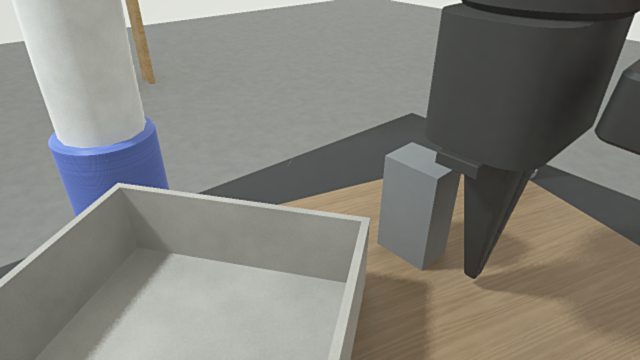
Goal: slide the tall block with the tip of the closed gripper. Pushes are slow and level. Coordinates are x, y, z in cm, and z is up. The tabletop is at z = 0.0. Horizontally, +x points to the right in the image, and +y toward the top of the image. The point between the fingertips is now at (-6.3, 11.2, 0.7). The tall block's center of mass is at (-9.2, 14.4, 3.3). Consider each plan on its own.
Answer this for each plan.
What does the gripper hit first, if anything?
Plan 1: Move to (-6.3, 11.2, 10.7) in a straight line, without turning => Nothing
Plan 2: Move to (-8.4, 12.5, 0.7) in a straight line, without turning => The tall block
